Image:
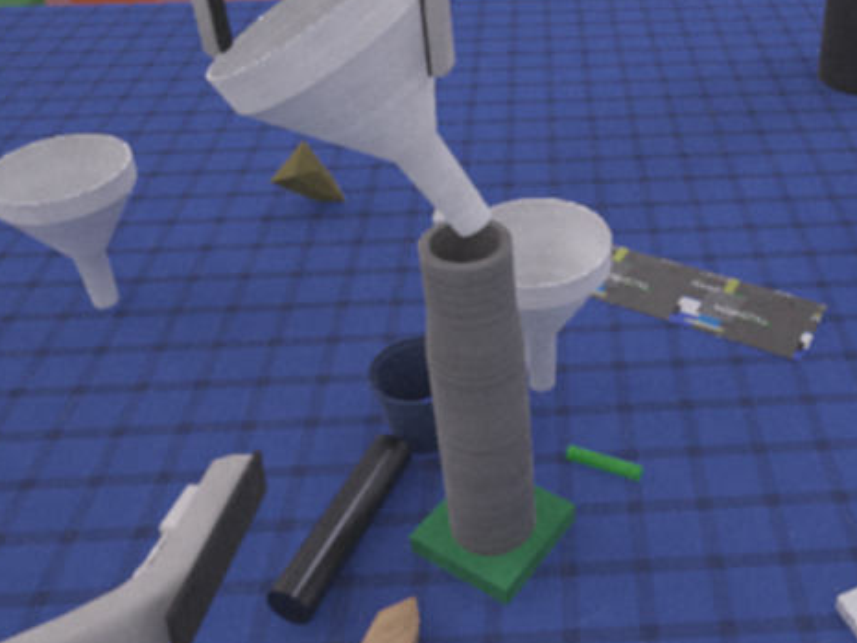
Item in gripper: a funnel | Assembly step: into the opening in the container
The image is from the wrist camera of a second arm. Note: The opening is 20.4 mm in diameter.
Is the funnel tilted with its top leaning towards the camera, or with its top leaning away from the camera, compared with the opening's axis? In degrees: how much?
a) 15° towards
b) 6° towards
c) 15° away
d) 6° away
d
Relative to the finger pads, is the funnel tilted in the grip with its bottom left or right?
Right
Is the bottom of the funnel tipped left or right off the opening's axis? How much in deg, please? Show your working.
Bottom at (474, 222)
50 mm back along its center line: (361, 77)
If it were straight, that would be at (459, 52)
The difference has a component of 101.3 px left
At about 4.14 px/mm, that's 101.3 / 4.14 = 24.5 mm
Its top leans asin(24.5 / 50) = 29° that way, so its bottom points right
Answer: Right, 29°
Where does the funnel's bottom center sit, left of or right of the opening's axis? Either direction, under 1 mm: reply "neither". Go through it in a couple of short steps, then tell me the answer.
Bottom at (474, 222), opening at (465, 241)
Gap along the axis ≈ 6.3 mm
Pushed straight in, it lands at (476, 241)
Its miss has a component of 11.2 px right
Scale that way ≈ 3.67 px/mm
Offset = 11.2 / 3.67 = 3.1 mm
Answer: Right
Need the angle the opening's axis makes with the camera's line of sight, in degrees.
55°
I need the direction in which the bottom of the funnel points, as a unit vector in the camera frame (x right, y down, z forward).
[0.50, 0.72, 0.47]
